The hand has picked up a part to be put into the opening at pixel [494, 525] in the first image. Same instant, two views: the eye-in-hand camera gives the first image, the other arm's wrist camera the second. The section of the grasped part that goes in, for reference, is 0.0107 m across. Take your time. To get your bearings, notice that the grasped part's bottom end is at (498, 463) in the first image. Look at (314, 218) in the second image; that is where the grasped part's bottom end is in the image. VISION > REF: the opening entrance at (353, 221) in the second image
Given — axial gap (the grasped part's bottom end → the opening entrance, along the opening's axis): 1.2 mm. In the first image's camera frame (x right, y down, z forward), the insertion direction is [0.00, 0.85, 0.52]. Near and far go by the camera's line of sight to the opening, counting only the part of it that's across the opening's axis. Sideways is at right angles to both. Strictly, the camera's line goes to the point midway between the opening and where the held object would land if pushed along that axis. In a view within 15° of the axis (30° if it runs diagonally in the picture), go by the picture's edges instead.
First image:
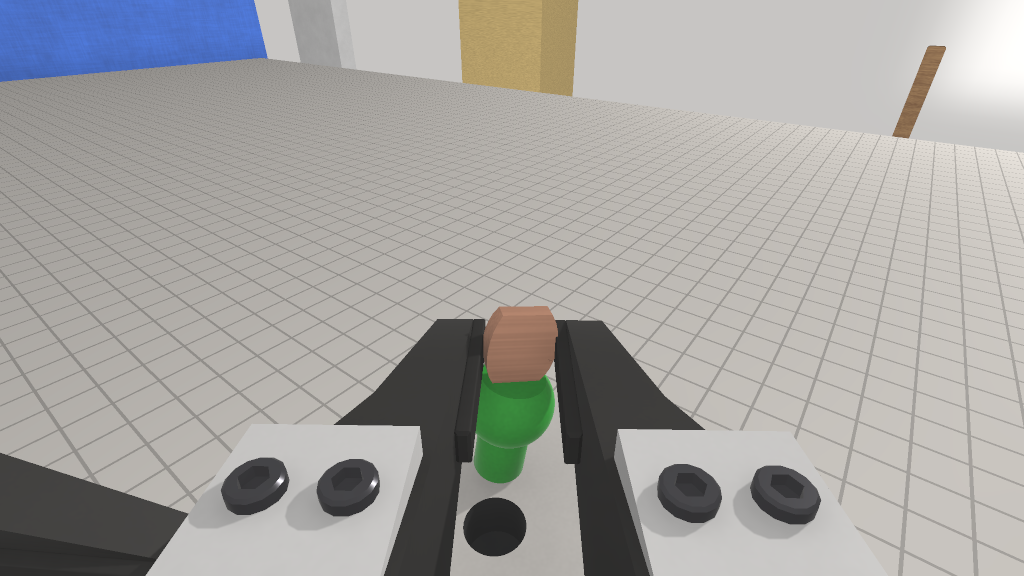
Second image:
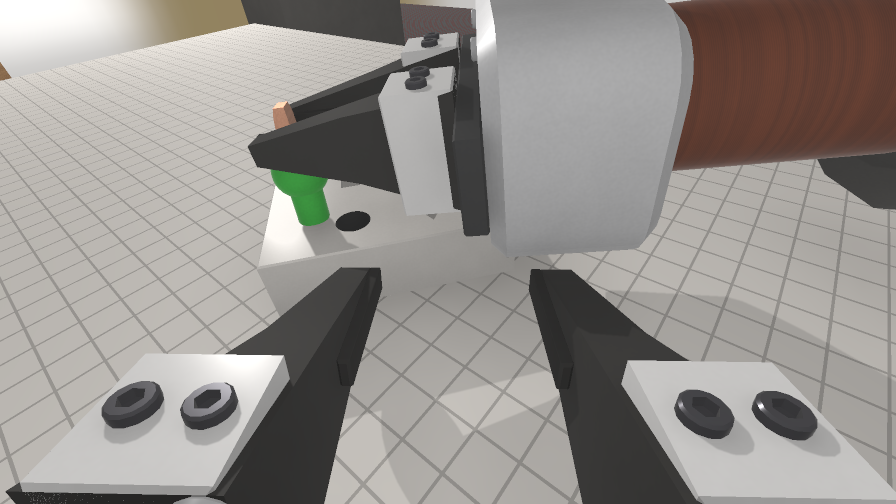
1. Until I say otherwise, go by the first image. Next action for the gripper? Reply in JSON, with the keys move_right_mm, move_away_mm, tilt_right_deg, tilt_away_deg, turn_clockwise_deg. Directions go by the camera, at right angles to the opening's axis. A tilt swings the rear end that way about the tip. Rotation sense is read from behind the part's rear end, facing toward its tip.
{"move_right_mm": -1.0, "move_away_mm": -13.4, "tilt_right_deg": -8, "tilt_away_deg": -2, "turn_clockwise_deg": 0}
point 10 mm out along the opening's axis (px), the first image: (493, 492)
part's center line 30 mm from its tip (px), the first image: (518, 350)
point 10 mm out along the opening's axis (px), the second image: (346, 196)
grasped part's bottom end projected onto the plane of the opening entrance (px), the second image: (315, 221)
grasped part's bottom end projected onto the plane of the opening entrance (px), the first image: (498, 467)

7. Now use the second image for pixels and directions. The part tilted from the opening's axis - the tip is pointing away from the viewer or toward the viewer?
toward

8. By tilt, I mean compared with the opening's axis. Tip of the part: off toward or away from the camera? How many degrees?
Toward, 8.4°
